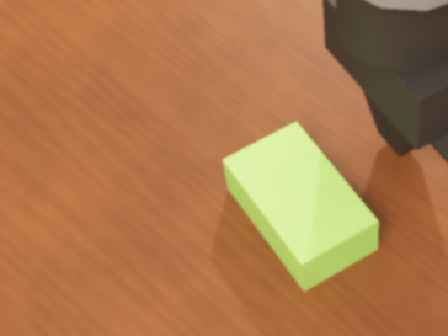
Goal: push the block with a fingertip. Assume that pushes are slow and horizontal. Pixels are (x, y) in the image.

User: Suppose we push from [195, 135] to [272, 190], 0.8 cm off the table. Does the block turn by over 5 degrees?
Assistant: No.
